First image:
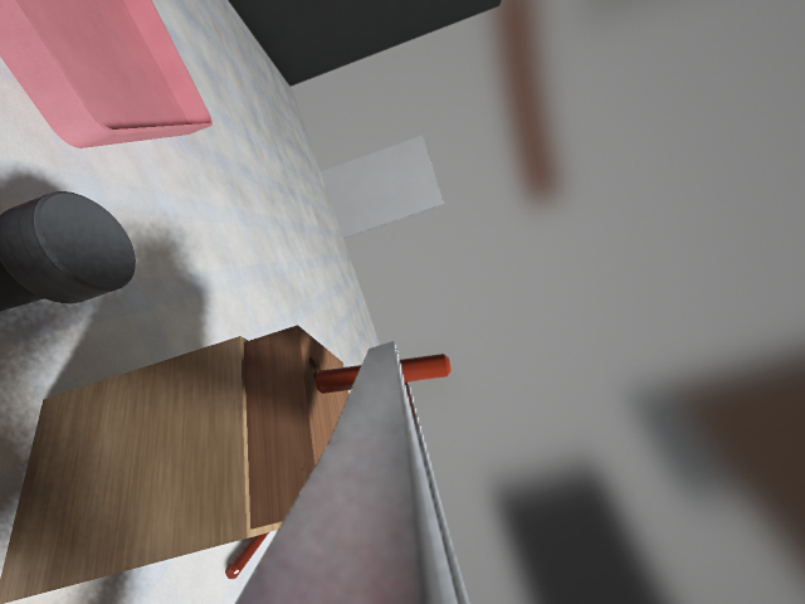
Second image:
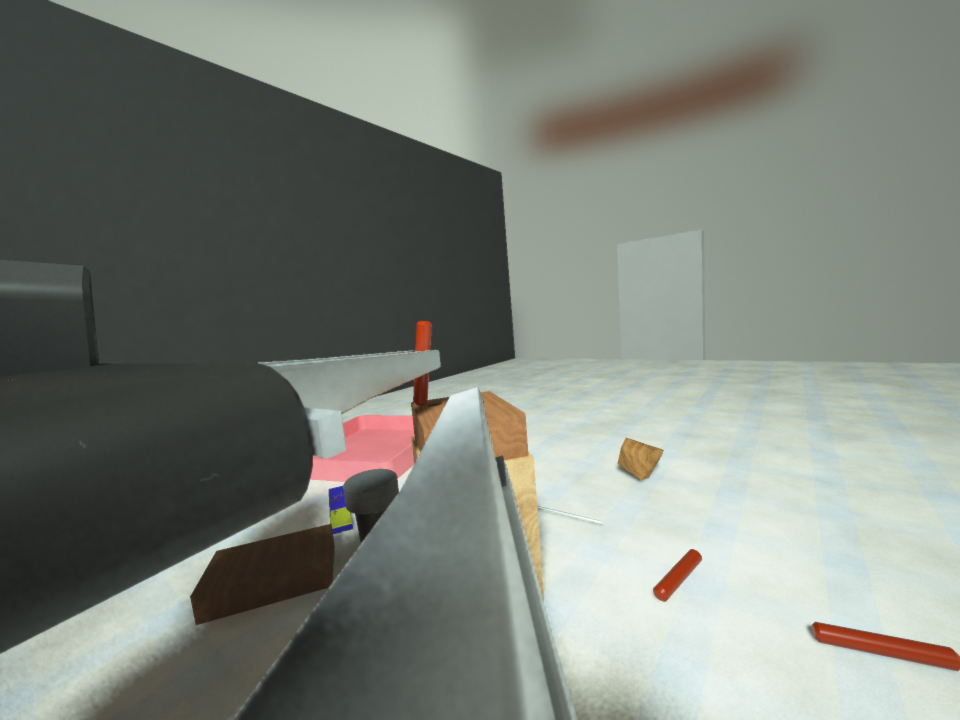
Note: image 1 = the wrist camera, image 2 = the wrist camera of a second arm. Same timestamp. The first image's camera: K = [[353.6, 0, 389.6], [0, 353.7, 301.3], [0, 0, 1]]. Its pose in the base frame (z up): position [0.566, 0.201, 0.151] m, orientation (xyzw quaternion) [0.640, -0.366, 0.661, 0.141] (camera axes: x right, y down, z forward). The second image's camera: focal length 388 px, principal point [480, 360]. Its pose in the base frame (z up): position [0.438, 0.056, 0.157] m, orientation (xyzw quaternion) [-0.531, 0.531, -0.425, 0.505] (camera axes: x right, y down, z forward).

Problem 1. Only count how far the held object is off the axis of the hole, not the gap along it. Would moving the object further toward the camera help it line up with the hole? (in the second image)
No
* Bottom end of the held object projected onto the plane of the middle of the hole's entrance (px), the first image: [309, 385]
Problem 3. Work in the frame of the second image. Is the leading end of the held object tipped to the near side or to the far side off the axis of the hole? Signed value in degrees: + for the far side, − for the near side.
+6
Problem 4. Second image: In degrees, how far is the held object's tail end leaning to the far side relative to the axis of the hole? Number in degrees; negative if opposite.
-6
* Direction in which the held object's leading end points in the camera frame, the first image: [-0.99, 0.14, 0.02]
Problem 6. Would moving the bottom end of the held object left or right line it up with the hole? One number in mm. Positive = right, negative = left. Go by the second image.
+7.1
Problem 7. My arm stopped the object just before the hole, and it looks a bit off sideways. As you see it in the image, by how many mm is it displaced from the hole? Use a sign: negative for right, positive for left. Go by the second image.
+7.1 mm
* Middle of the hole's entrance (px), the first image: [315, 367]
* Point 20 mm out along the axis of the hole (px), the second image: [429, 369]
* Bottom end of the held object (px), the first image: [317, 382]
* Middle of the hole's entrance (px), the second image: [433, 404]
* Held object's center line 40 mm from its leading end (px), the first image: [433, 366]
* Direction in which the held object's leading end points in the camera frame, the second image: [-0.08, 0.98, 0.20]
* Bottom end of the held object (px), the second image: [420, 404]
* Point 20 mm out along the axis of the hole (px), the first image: [365, 352]
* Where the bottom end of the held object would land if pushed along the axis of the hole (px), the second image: [420, 409]
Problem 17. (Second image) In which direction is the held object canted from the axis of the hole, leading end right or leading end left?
Left
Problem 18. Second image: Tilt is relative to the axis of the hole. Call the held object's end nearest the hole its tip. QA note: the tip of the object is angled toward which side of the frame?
Left
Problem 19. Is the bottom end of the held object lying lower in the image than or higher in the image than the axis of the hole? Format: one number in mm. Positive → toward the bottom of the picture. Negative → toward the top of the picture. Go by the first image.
+5.3
